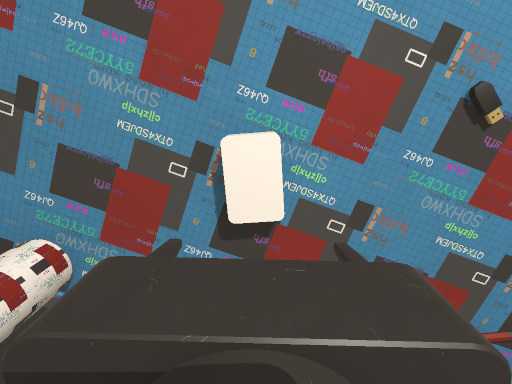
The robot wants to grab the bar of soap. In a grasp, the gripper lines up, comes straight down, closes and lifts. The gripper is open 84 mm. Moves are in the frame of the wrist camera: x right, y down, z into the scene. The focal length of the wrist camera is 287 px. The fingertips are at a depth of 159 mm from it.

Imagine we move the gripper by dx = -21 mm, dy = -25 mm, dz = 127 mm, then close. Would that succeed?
No.

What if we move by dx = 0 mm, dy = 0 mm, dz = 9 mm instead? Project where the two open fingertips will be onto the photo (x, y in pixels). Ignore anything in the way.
(185, 240) and (329, 243)

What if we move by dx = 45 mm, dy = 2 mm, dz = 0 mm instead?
(262, 245) and (414, 249)

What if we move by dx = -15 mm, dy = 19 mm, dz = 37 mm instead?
(174, 261) and (297, 264)

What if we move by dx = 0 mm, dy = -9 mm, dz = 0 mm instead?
(182, 227) and (333, 231)

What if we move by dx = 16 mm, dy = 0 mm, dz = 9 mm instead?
(213, 240) and (356, 243)

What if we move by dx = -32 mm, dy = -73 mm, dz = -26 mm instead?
(98, 95) and (279, 98)

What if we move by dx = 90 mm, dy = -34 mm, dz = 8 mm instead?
(339, 182) and (484, 185)

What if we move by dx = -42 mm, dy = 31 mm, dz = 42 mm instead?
(138, 277) and (257, 280)
